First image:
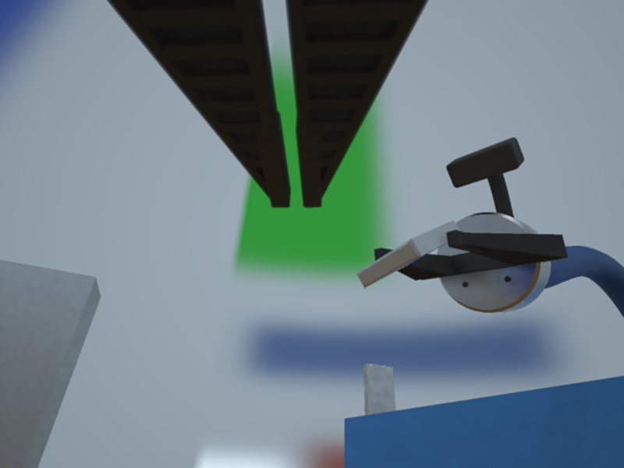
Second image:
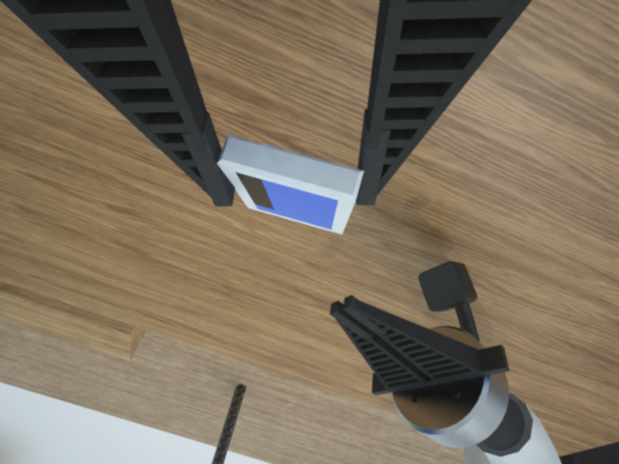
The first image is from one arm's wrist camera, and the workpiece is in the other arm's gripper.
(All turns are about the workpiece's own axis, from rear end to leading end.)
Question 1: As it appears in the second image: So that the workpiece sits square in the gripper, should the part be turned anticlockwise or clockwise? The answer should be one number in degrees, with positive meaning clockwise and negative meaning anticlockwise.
-16
